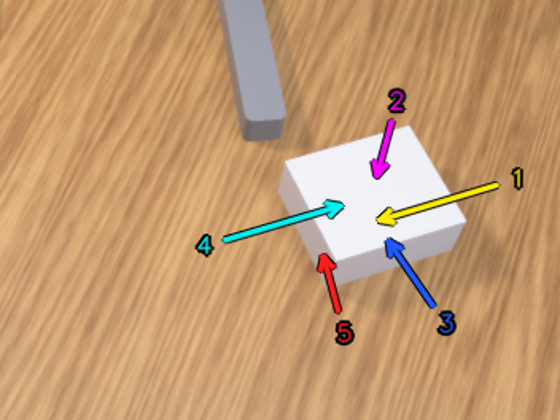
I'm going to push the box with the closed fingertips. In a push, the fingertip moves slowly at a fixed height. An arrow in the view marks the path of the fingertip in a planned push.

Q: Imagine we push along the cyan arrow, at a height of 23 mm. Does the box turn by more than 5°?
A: No.
